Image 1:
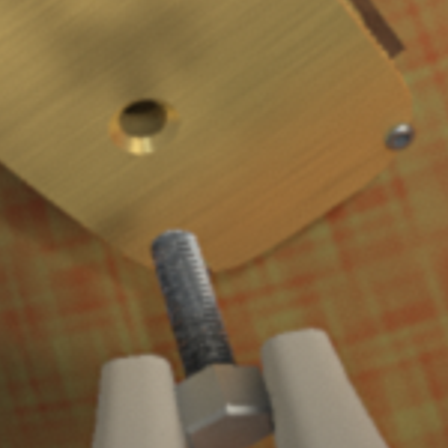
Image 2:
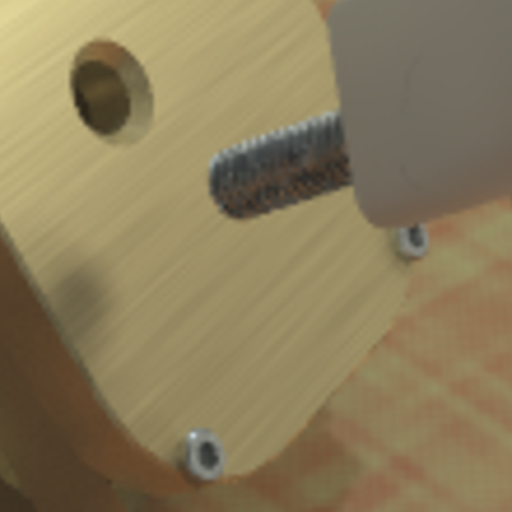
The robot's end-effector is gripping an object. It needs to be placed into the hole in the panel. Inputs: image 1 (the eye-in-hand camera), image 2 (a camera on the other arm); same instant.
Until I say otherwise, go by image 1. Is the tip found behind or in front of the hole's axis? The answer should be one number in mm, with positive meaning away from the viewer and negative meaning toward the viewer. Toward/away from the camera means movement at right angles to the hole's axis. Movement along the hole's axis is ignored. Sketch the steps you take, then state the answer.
Image 1: tip at [172, 244], hole at [144, 126]
Image 2: tip at [231, 186], hole at [112, 92]
Let g be the gap along the axis, d the offset away from image 1's camera, and s the offset to the right in image 1
s ≈ -0.2 mm
In image 1 it looks 15.5 mm out along the axis: 0.65 g + 0.76 d = 15.5
In image 2 it looks 5.8 mm out along the axis: 0.72 g - 0.2 d + 0.66 s = 5.8
Solving: g = 11.2 mm, d = 10.8 mm
Answer: +10.8
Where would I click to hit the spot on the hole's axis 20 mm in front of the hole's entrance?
[173, 239]
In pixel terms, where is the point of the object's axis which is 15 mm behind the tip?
[200, 336]
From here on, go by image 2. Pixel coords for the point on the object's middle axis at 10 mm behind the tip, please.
[327, 153]
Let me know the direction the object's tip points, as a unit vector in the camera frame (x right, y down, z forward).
[-0.77, 0.30, 0.56]
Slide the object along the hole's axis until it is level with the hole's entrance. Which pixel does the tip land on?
[133, 220]
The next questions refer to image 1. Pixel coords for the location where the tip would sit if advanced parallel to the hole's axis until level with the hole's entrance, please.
[157, 184]
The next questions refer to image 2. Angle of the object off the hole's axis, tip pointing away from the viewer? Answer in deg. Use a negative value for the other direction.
-1
